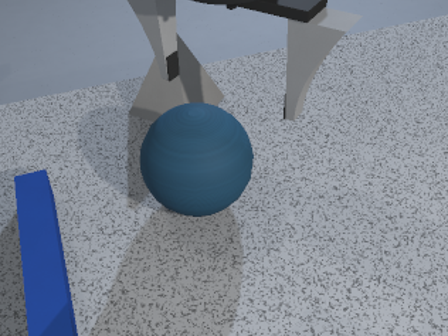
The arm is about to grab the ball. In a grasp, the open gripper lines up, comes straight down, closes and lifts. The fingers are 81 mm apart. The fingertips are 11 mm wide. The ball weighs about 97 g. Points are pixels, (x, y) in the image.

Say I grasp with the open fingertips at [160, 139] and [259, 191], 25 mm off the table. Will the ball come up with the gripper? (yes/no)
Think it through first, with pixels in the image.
Way in: clear.
The fingers overlap it by 43 mm from their tips.
Width at the pads: 67 mm
Once gripped, the pads press on it about 10° from head-on.
Weight: about 97 g
Center of mass: [196, 159], 8 mm horizontally from the middle of where it's gripped
The pads can hold that.
Answer: yes
